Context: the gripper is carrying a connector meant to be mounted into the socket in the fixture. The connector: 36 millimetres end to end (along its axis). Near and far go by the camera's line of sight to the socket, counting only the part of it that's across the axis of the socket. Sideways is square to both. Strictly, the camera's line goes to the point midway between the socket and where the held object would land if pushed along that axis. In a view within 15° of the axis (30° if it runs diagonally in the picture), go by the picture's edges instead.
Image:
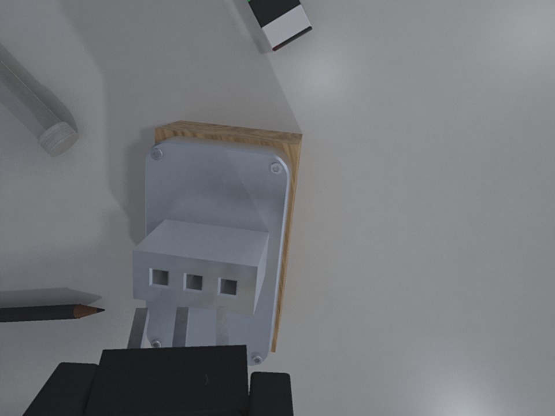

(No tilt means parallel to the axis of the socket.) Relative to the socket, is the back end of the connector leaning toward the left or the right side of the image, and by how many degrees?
Toward the right side, 19 degrees

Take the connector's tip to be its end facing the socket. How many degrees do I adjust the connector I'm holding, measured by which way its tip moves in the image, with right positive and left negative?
19°

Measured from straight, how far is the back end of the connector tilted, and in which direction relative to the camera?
10°, away from the camera

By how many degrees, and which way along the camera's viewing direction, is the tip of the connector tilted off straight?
10° toward the camera

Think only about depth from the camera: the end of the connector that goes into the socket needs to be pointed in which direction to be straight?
Away from the camera

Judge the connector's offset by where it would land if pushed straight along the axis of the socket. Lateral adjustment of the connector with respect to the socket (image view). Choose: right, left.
Left
